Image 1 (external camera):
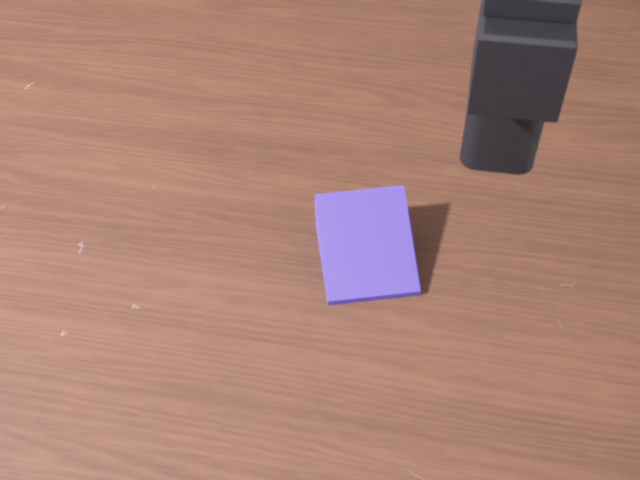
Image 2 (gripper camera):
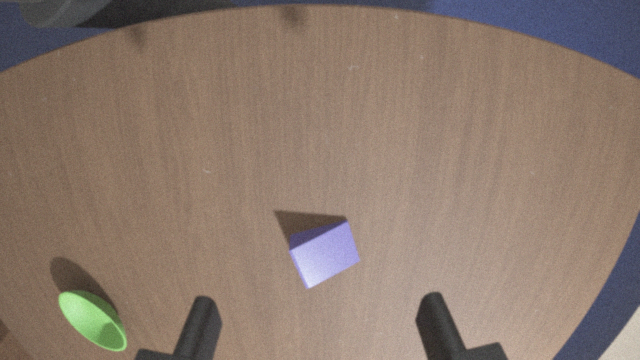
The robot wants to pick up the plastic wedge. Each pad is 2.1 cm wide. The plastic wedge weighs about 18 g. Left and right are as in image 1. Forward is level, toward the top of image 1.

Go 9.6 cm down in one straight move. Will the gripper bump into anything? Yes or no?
No
